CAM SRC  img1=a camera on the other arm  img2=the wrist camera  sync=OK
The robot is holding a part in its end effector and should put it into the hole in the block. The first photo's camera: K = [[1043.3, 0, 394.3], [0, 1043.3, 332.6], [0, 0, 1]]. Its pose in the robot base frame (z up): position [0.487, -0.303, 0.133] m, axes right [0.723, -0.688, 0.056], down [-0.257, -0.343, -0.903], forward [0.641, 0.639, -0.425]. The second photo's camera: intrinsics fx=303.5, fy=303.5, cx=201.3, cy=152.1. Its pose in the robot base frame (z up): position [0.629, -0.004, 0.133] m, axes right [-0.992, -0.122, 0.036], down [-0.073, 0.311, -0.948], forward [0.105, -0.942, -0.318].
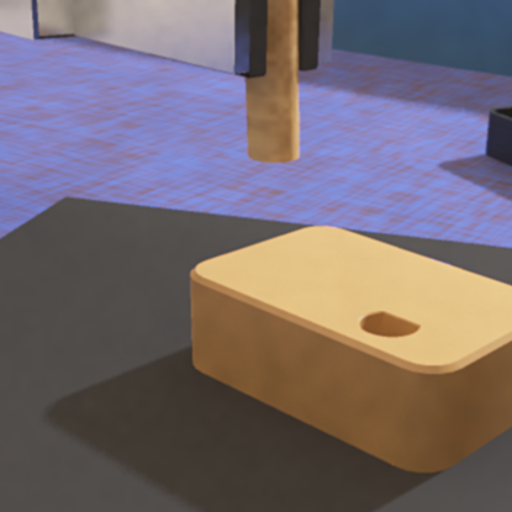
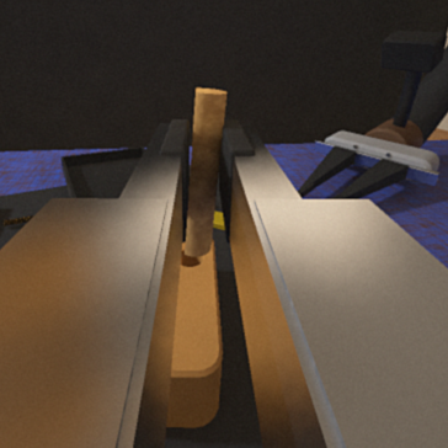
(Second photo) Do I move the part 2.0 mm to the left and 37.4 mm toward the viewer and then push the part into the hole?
No. That move goes the wrong way. Tilt the part's top 2° to the left, pivoting on its leading end. Shift the part 2.0 mm to the left and 37.4 mm away from the viewer. Then guide it straight in.
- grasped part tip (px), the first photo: (273, 155)
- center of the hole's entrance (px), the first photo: (389, 323)
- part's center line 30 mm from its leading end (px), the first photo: (271, 30)
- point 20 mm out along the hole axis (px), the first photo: (393, 246)
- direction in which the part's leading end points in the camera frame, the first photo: [-0.03, 0.89, 0.46]
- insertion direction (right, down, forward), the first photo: [-0.06, 0.90, 0.43]
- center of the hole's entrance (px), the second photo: (189, 257)
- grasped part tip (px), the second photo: (194, 246)
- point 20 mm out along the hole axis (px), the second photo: (190, 224)
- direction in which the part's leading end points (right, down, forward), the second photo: [-0.08, 0.95, 0.31]
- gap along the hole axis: 34.0 mm
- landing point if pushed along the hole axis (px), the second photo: (192, 315)
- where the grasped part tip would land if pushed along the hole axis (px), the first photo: (272, 282)

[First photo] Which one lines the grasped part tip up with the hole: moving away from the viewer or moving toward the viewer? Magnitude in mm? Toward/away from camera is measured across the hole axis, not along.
toward, 23.1 mm

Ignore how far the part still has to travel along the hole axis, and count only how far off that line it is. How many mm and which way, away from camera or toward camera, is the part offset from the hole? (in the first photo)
23.1 mm away from the camera.
